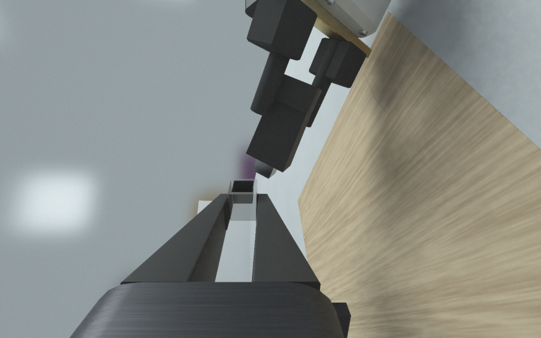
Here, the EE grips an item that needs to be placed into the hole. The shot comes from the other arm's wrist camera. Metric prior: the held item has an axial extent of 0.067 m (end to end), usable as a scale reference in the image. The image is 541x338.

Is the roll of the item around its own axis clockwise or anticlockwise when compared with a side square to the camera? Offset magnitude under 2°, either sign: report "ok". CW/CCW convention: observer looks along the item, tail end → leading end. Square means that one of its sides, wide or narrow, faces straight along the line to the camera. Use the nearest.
Clockwise
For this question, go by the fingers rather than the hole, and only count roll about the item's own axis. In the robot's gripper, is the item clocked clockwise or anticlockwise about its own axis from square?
Anticlockwise
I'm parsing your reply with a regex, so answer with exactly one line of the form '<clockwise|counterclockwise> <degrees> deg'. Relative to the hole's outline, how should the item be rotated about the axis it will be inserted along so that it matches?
counterclockwise 24 deg
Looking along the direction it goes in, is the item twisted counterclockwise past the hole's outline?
No.
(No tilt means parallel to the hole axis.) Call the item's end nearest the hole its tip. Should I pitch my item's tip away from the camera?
Yes.
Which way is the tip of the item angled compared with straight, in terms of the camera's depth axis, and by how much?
Toward the camera, 5°
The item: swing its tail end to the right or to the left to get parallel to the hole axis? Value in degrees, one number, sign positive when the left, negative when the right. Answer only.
21
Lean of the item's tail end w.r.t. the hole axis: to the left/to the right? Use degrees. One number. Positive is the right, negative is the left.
21
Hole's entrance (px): (243, 186)
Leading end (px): (263, 172)
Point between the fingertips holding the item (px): (283, 119)
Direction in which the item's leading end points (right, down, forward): [-0.36, 0.87, 0.34]
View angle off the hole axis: 57°
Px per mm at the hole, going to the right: 1.4
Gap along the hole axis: 0.89 cm
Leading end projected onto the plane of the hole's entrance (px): (263, 182)
